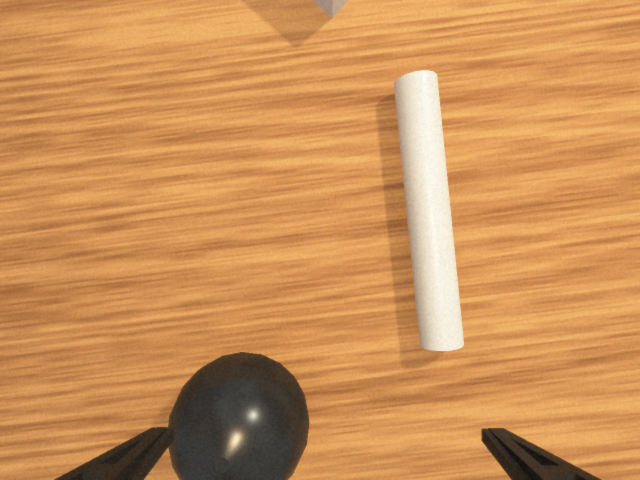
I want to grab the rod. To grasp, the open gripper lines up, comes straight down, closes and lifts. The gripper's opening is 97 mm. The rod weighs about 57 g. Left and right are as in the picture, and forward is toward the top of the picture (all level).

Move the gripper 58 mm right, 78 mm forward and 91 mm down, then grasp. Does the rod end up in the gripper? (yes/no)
yes

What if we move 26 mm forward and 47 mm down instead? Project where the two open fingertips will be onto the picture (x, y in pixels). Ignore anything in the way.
(217, 318) and (436, 318)

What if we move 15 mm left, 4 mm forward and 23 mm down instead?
(161, 390) and (416, 390)

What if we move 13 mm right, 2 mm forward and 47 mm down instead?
(245, 374) and (465, 374)

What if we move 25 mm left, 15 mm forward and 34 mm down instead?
(148, 352) and (384, 352)
